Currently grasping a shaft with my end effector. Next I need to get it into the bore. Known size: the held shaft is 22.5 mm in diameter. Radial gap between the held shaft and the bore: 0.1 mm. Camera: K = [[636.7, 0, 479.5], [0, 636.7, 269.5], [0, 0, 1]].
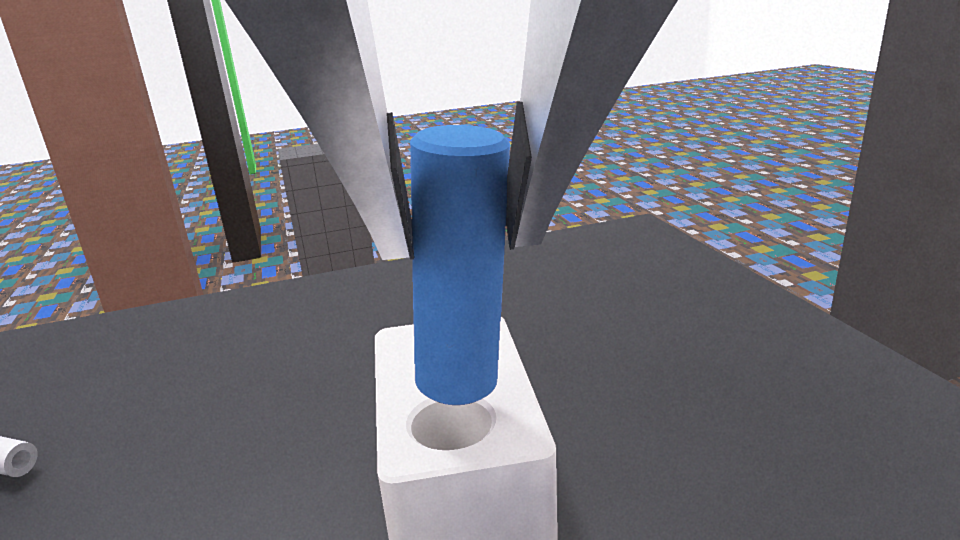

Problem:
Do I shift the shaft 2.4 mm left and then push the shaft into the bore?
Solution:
Not yet. Swing the shaft's back end 5° left and 2° farther from the camera, pivoting on its leading end. Then make that move, and push it straight in.
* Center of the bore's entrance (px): (451, 419)
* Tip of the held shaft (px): (456, 382)
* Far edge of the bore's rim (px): (448, 395)
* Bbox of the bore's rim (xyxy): [410, 395, 491, 446]
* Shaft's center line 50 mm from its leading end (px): (459, 210)
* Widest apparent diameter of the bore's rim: 81 px
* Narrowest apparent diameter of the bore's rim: 51 px
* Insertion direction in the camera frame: [0.06, 0.91, 0.42]
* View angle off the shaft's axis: 54°
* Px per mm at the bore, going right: 3.6
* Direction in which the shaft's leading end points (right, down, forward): [-0.03, 0.90, 0.44]
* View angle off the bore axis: 52°
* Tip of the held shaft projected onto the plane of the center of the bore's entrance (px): (459, 418)
